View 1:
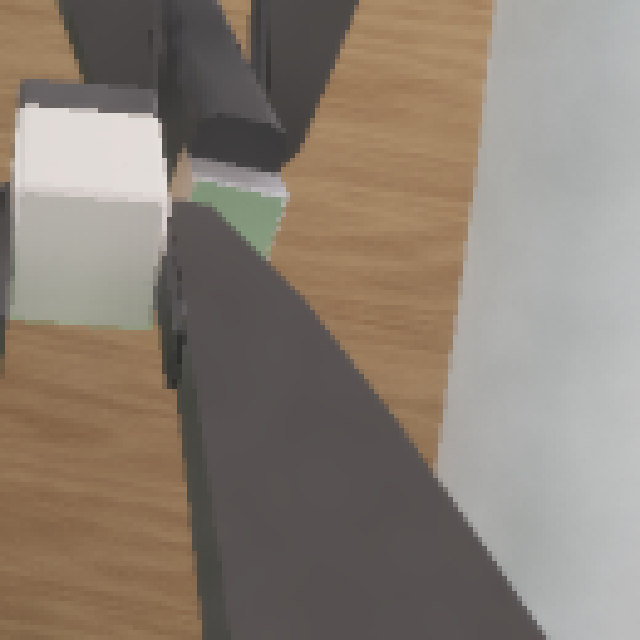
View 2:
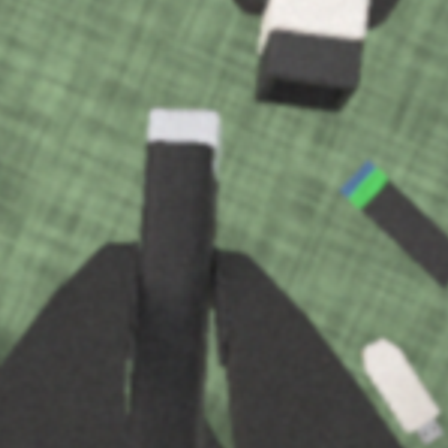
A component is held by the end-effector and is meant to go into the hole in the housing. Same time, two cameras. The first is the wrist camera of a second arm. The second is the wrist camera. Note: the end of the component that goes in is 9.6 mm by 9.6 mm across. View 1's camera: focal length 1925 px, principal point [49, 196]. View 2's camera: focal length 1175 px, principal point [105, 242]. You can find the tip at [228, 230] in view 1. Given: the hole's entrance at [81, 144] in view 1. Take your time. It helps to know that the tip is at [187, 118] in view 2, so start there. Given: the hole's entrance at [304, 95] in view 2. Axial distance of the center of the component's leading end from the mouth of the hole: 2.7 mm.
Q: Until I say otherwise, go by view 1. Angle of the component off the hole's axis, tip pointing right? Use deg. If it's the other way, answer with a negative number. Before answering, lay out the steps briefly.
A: Tip at [228, 230]
50 mm back along its center line: [167, 65]
If it were straight, that would be at [193, 47]
The difference has a component of 27.9 px left
At about 8.23 px/mm, that's 27.9 / 8.23 = 3.4 mm
Its back end leans asin(3.4 / 50) = 4° that way, so its tip points right
Answer: +4
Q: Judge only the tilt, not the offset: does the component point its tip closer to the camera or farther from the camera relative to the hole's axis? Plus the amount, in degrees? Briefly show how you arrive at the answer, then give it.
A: Tip at [228, 230]
50 mm back along its center line: [167, 65]
If it were straight, that would be at [193, 47]
The difference has a component of 14.3 px farther from the camera
At about 7.65 px/mm, that's 14.3 / 7.65 = 1.9 mm
Its back end leans asin(1.9 / 50) = 2° that way, so its tip points closer to the camera
Answer: 2° closer
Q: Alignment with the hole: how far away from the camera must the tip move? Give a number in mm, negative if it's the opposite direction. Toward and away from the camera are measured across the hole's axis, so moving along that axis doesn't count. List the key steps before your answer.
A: View 1: tip at [228, 230], hole at [81, 144]
View 2: tip at [187, 118], hole at [304, 95]
Let g be the gap along the axis, d the offset away from view 1's camera, and s the offset to the right in view 1
s ≈ 13.0 mm
In view 1 it looks -9.0 mm out along the axis: 0.41 g - 0.91 d + 0.08 s = -9.0
In view 2 it looks 4.7 mm out along the axis: 0.95 g + 0.29 d - 0.11 s = 4.7
Solving: g = 2.7 mm, d = 12.3 mm
Answer: -12.3
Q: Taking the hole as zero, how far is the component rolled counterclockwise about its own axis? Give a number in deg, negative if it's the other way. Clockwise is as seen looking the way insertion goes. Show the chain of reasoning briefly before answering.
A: Across its tip, its midline runs from [183, 221] to [272, 240]
Matched to the hole, that would run from [182, 228] to [273, 233]
So it's rolled about 10° counterclockwise
Answer: +10
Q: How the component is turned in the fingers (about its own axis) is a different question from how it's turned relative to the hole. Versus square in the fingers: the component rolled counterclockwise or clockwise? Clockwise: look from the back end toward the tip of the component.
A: counterclockwise
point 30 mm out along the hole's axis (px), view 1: [77, 32]
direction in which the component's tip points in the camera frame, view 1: [0.06, 0.39, -0.92]
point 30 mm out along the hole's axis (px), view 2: [281, 309]
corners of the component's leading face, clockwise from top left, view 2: [152, 109], [216, 111], [220, 126], [159, 124]
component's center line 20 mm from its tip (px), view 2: [178, 254]
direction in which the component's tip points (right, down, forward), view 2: [0.08, -0.99, 0.13]
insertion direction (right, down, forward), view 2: [0.13, -0.98, 0.18]
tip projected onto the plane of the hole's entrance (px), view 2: [189, 100]
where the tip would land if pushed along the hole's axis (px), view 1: [230, 243]
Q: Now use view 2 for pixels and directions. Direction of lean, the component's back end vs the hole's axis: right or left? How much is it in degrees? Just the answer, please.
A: 3° right
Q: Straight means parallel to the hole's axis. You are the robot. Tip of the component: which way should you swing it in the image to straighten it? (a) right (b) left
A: a
